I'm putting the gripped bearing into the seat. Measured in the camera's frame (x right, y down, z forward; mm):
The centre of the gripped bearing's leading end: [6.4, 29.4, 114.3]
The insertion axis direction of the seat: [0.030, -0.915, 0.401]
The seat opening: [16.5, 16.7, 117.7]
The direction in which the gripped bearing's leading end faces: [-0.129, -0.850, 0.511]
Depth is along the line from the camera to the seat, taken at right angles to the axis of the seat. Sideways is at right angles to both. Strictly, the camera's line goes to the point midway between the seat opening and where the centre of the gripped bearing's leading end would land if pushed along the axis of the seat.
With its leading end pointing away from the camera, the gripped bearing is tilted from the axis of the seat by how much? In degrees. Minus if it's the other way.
+6.5
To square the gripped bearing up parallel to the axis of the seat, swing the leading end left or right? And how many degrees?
Right, 9.8 degrees
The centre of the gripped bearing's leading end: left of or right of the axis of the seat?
Left
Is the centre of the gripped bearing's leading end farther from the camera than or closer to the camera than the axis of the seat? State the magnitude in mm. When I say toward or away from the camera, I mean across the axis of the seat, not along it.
Farther, 1.1 mm
